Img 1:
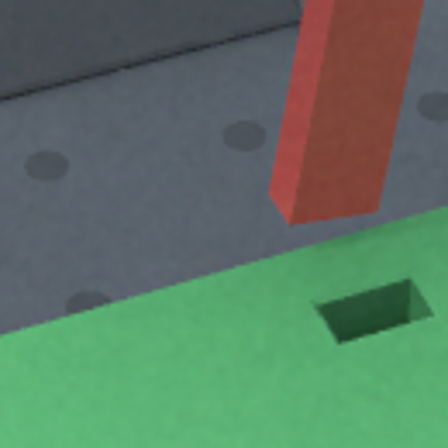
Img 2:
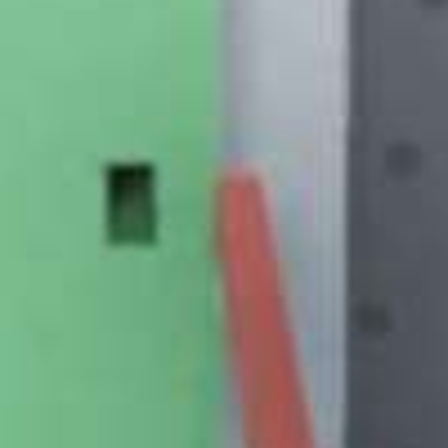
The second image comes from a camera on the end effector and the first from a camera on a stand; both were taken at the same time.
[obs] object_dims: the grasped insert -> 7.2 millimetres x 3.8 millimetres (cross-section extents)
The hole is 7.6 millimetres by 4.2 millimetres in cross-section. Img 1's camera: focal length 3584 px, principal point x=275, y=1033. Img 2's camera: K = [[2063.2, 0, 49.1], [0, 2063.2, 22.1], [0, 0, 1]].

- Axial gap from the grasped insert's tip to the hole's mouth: 2 mm
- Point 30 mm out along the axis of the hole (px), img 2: x=131, y=348
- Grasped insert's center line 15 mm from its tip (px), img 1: x=359, y=29
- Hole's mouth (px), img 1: x=375, y=307
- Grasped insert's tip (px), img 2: x=238, y=212
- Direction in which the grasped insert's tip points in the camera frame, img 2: [0.00, -0.41, 0.91]
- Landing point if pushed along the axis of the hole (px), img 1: x=322, y=226
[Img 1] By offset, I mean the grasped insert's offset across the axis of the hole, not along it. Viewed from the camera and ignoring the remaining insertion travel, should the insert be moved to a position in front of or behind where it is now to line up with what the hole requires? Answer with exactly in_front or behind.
in_front
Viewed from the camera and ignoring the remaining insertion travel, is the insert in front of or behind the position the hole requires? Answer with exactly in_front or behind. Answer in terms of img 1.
behind
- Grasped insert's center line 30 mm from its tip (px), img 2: x=274, y=419
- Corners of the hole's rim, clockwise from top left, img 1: x=316, y=302, x=411, y=274, x=435, y=311, x=339, y=340
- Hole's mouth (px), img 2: x=131, y=206
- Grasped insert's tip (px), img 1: x=323, y=202
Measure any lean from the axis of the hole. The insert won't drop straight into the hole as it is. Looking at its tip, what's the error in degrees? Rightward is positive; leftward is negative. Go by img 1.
-8°
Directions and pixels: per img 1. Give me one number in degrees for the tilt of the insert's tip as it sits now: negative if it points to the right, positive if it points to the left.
+8°
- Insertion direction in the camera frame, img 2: [0.04, -0.25, 0.97]
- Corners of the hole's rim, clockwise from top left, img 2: x=105, y=165, x=155, y=164, x=156, y=248, x=107, y=248
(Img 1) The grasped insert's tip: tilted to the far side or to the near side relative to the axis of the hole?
Near side
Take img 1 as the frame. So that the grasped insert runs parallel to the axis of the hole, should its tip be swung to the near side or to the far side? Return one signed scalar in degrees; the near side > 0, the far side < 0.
-6
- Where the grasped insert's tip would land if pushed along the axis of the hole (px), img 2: x=236, y=202
